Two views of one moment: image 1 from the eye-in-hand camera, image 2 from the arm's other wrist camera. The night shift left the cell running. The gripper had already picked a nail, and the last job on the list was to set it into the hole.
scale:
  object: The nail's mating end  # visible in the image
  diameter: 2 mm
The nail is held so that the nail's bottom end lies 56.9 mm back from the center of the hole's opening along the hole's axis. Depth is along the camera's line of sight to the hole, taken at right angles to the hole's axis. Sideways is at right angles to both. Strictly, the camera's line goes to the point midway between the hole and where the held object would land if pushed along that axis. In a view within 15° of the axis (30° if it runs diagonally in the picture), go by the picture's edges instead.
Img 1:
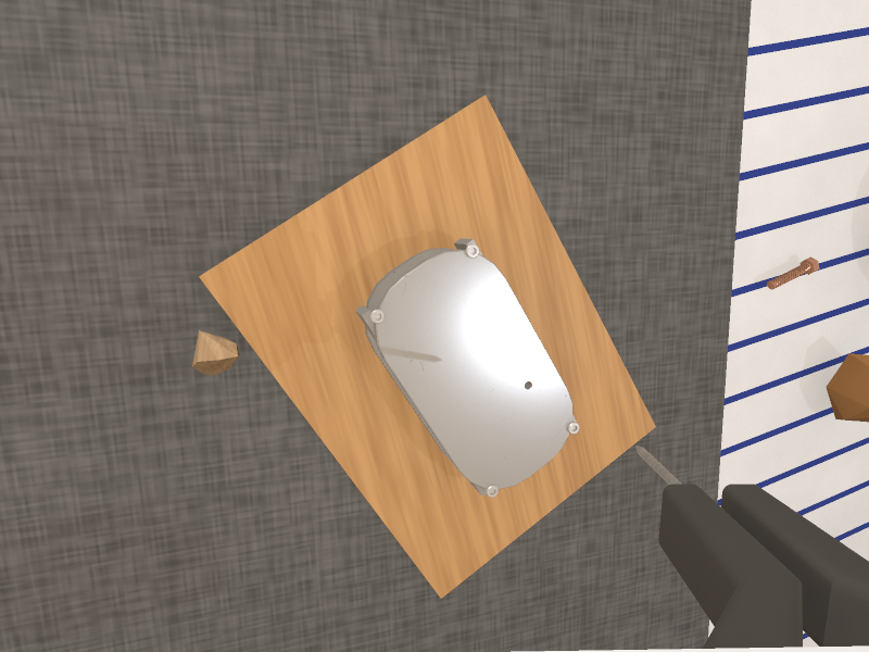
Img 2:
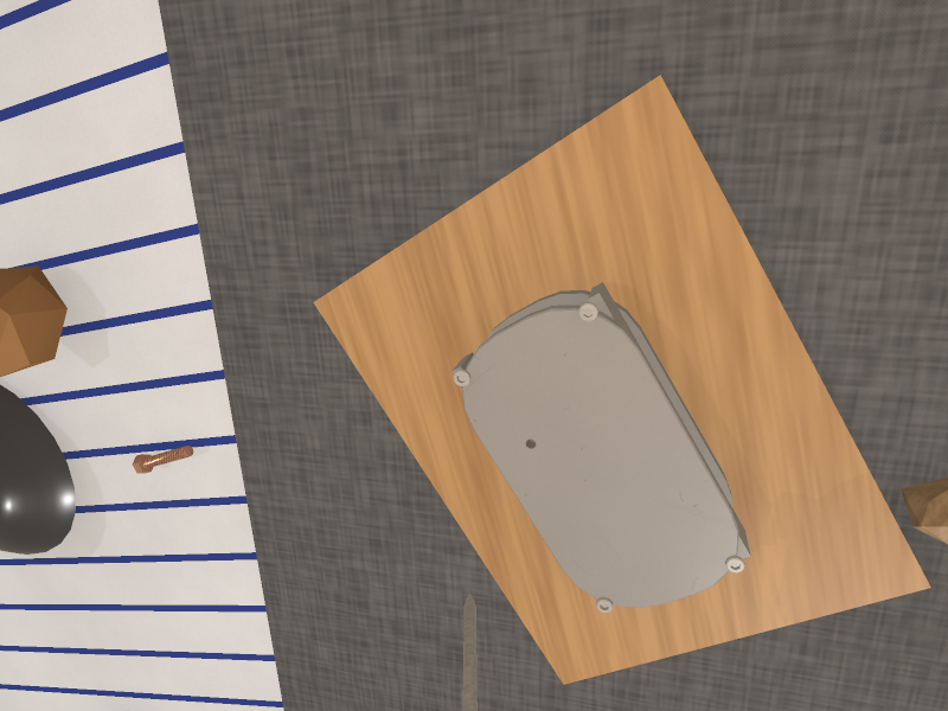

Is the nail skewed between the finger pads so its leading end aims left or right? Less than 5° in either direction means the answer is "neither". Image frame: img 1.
neither
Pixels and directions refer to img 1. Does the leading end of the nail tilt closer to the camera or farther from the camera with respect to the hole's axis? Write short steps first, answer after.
Leading end at (636, 446)
10 mm back along its center line: (653, 462)
If it were straight, that would be at (664, 461)
The difference has a component of 7.9 px closer to the camera
At about 3.44 px/mm, that's 7.9 / 3.44 = 2.3 mm
Its rear end leans asin(2.3 / 10) = 13° that way, so its leading end points farther from the camera
Answer: farther
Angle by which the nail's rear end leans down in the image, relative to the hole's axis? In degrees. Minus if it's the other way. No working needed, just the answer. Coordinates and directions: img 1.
8
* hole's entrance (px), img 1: (528, 385)
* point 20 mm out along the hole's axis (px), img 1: (558, 402)
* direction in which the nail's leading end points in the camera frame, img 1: [-0.04, -0.17, 0.98]
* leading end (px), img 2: (470, 594)
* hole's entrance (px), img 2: (530, 444)
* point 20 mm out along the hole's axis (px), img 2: (514, 484)
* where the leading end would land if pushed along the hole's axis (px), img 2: (530, 444)
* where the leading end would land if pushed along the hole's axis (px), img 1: (528, 385)
